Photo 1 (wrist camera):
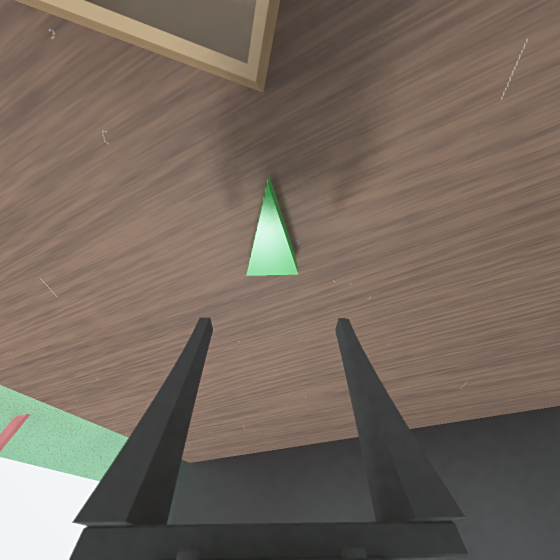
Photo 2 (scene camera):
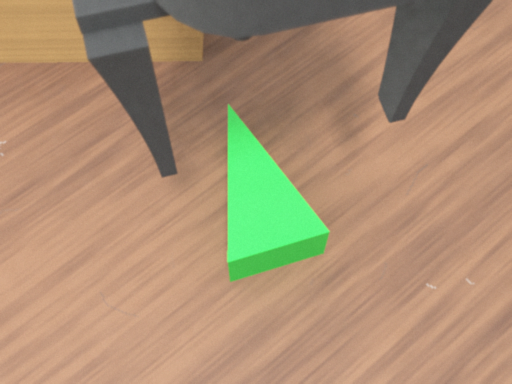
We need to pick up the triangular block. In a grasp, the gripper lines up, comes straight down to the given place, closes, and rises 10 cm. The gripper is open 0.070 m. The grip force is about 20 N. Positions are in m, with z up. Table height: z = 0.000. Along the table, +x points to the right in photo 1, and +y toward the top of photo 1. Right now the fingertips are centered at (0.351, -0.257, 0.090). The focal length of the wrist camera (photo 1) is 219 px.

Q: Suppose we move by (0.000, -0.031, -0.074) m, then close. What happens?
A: The fingers miss it, and close on air.

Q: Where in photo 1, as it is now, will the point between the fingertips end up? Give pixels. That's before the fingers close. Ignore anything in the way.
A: (276, 283)

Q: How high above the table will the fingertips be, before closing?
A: 0.016 m
